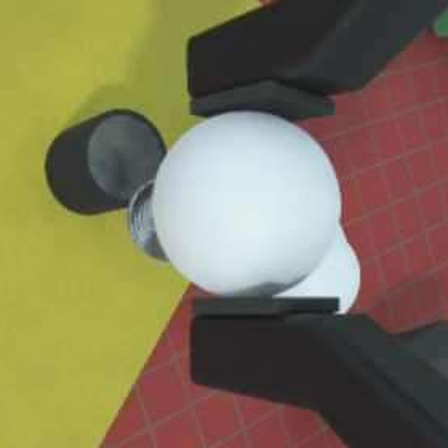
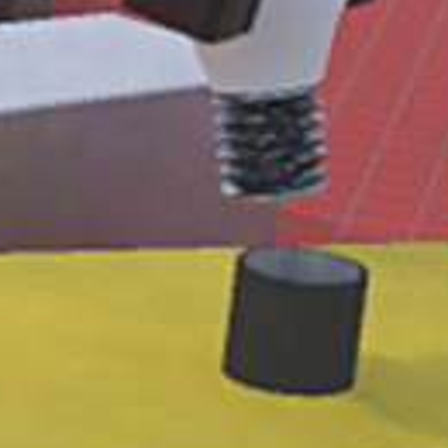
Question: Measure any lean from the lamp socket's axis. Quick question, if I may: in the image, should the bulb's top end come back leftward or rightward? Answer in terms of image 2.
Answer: It should come back 11.9° rightward.
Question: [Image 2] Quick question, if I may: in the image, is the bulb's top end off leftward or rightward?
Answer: It is off 11.9° leftward.
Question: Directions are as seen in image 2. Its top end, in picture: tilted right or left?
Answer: left
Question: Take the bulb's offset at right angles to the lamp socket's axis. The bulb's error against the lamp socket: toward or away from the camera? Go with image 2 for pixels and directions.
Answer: Toward
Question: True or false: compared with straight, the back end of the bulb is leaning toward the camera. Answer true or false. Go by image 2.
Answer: false
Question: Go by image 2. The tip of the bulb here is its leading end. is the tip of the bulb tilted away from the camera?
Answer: no
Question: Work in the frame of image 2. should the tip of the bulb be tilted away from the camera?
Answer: yes
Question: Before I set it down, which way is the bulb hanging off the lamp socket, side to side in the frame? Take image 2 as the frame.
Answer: Left
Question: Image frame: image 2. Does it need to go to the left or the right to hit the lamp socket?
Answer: right
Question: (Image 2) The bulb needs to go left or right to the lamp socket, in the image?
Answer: Right
